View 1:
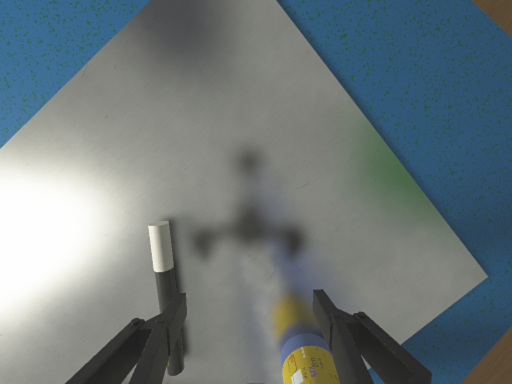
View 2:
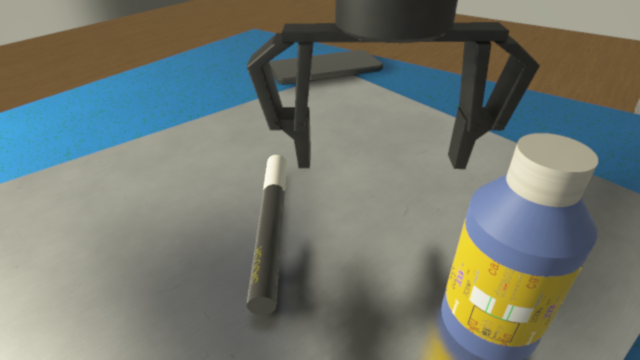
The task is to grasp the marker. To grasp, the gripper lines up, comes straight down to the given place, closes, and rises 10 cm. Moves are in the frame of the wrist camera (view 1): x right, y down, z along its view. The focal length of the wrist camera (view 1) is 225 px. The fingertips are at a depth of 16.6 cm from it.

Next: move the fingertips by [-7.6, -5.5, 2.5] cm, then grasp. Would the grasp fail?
No.
